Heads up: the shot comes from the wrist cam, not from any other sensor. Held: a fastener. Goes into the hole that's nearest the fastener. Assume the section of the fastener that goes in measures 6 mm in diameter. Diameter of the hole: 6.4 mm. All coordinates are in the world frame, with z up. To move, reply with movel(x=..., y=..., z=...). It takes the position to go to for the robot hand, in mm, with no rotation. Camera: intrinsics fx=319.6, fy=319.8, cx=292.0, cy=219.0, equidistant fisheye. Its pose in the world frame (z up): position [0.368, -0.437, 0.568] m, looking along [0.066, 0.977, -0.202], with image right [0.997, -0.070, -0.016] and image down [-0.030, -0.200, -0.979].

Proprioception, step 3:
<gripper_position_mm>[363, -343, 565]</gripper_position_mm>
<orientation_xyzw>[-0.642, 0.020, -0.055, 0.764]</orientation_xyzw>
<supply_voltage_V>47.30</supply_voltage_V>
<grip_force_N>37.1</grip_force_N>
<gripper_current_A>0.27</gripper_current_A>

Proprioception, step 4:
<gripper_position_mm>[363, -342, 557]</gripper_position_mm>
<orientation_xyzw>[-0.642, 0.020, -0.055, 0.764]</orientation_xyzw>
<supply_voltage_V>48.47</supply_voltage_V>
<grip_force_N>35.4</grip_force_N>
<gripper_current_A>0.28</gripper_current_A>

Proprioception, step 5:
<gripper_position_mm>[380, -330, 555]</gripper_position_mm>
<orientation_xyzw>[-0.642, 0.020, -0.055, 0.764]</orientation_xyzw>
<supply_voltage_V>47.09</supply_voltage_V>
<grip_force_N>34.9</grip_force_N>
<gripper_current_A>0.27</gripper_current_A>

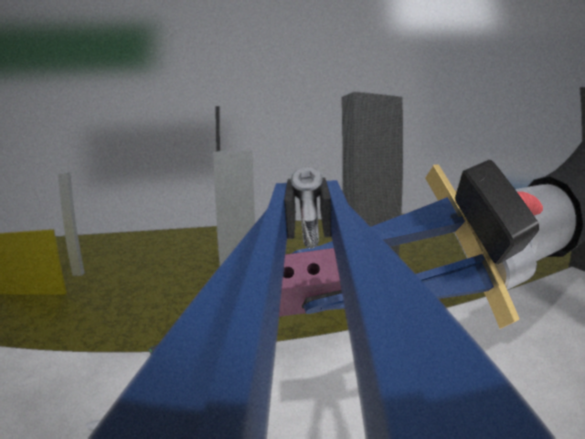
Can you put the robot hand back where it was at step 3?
movel(x=363, y=-343, z=565)
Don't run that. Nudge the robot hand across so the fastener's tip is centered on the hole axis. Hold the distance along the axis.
movel(x=381, y=-329, z=556)
